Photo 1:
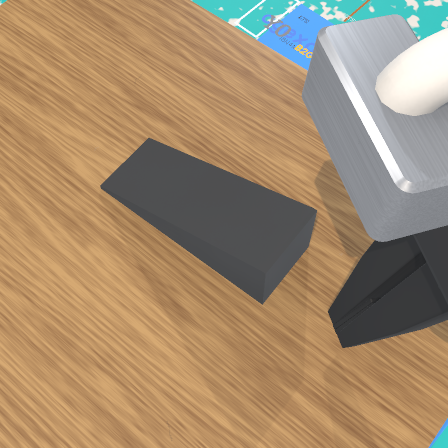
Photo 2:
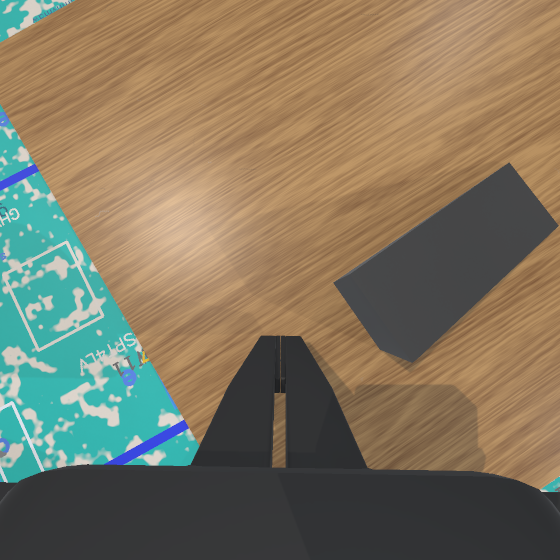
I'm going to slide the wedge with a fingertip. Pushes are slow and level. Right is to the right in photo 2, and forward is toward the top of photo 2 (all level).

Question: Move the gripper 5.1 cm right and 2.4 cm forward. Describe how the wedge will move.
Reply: It slides along with almost no turn.

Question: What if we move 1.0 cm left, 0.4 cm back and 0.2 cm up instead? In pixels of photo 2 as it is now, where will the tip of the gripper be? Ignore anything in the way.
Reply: (258, 350)

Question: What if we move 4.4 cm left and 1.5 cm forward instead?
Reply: (184, 308)
